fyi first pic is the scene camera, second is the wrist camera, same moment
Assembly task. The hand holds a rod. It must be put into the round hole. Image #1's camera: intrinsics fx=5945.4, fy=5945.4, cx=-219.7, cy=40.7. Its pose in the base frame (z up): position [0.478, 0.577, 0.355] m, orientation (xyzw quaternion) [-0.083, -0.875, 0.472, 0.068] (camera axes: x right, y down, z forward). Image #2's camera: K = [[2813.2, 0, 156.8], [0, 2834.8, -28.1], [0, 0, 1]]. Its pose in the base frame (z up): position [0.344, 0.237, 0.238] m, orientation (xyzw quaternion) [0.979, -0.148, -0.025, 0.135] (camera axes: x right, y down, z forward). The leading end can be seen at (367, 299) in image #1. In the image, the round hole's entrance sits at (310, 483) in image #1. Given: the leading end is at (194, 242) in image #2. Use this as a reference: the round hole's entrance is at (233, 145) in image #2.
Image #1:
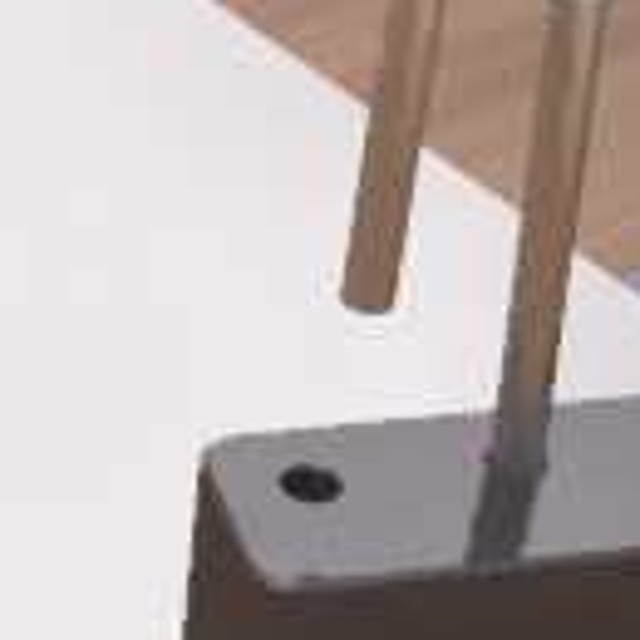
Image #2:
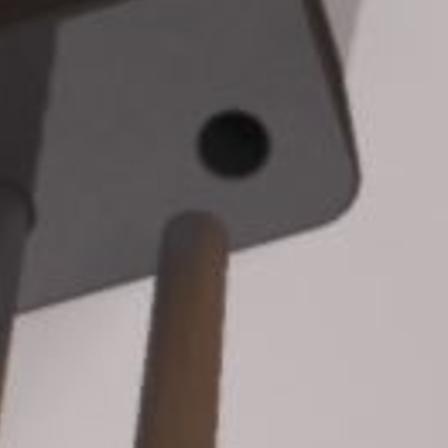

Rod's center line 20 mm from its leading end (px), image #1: (397, 115)
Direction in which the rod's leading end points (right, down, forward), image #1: [-0.08, 0.83, 0.55]
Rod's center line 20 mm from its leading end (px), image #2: (184, 353)
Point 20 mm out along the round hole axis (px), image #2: (238, 237)
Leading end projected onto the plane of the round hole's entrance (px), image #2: (193, 145)
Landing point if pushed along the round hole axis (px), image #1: (345, 486)
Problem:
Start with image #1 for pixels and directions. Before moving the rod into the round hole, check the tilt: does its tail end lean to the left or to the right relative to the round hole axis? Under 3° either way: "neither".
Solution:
neither
